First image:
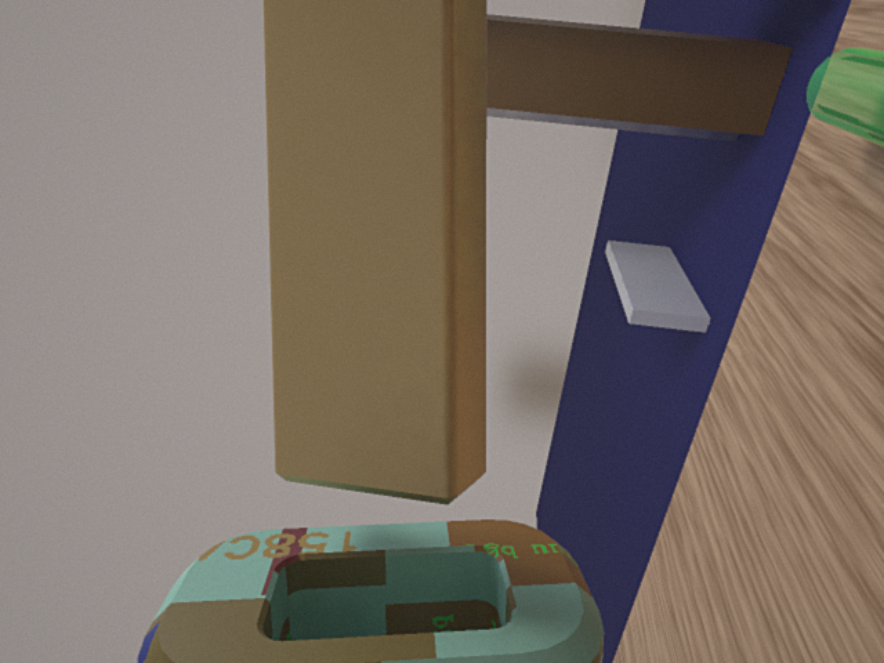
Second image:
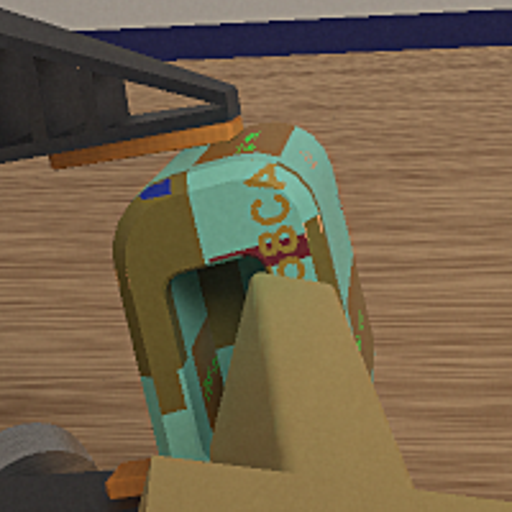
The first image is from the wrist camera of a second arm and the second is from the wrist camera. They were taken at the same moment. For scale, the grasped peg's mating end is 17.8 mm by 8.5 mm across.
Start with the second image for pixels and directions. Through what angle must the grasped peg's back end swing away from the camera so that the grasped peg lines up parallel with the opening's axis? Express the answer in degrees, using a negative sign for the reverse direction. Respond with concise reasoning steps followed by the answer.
Tip at (273,367)
20 mm back along its center line: (287,452)
If it were straight, that would be at (246,461)
The difference has a component of 18.3 px towards the camera
At about 12.78 px/mm, that's 18.3 / 12.78 = 1.4 mm
Its back end leans asin(1.4 / 20) = 4° that way, so its tip points away from the camera
Final answer: 4
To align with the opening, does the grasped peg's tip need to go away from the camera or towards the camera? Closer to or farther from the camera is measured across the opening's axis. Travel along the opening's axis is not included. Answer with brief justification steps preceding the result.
The second image: tip at (273,367), opening at (233,360)
The first image: tip at (380,480), opening at (389,587)
Let g be the gap along the axis, d the offset away from the second image's camera, and s the offset to the right in the second image
s ≈ 4.0 mm
In the second image it looks -0.5 mm out along the axis: 0.36 g + 0.93 d - 0.04 s = -0.5
In the first image it looks 9.0 mm out along the axis: 0.81 g - 0.33 d + 0.49 s = 9.0
Solving: g = 7.4 mm, d = -3.2 mm
Final answer: Away
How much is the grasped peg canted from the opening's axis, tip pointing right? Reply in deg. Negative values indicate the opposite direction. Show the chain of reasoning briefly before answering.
Tip at (273,367)
20 mm back along its center line: (287,452)
If it were straight, that would be at (246,461)
The difference has a component of 36.5 px right
At about 12.45 px/mm, that's 36.5 / 12.45 = 2.9 mm
Its back end leans asin(2.9 / 20) = 8° that way, so its tip points left
Final answer: -8
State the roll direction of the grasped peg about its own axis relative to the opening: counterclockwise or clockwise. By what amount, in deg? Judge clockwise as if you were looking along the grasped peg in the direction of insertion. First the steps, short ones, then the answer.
Across its tip, its midline runs from (238,362) to (306,372)
Matched to the opening, that would run from (238,379) to (306,356)
So it's rolled about 27° clockwise
Final answer: Clockwise, 27°
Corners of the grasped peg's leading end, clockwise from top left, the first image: (284,480), (326,461), (477,480), (448,505)
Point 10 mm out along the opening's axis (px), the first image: (385,480)
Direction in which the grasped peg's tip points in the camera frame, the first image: [0.00, 1.00, 0.07]
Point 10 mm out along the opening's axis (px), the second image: (218,399)
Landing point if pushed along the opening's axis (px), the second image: (280,340)
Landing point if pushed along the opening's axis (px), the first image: (383,553)
